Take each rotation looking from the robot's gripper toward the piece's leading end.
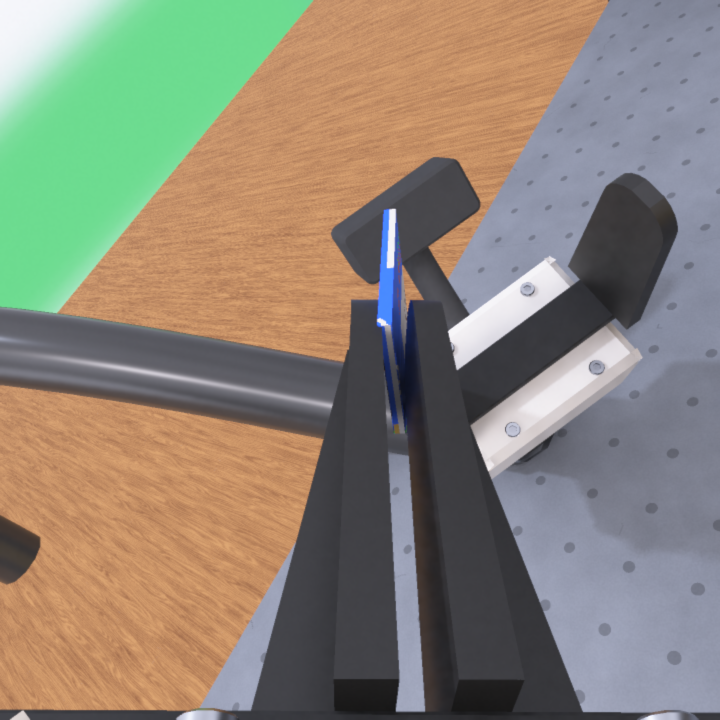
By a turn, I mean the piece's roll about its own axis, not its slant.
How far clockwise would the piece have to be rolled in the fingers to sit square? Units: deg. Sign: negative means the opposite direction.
9
